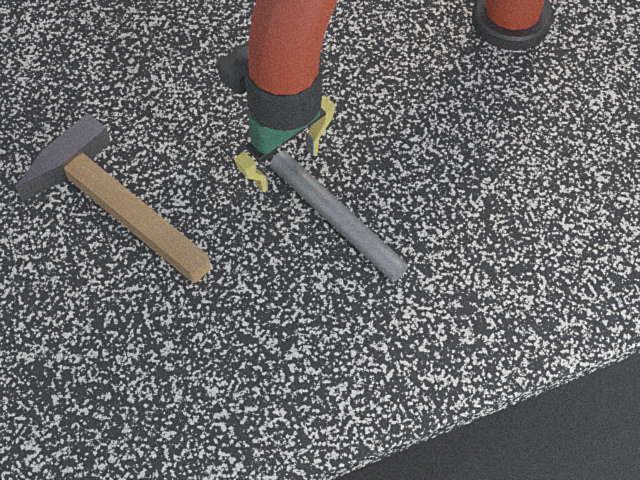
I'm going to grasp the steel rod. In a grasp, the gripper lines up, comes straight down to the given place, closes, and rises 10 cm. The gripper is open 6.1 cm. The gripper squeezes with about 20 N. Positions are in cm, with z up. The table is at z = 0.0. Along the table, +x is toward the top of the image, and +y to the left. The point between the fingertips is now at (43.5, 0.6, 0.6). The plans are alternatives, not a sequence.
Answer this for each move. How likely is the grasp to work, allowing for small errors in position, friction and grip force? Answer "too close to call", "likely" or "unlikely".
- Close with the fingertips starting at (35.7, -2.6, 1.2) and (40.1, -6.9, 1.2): too close to call
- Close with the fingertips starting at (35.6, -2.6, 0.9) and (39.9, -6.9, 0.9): likely
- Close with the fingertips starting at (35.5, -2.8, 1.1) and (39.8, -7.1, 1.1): likely
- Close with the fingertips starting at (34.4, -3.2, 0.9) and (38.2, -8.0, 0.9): likely
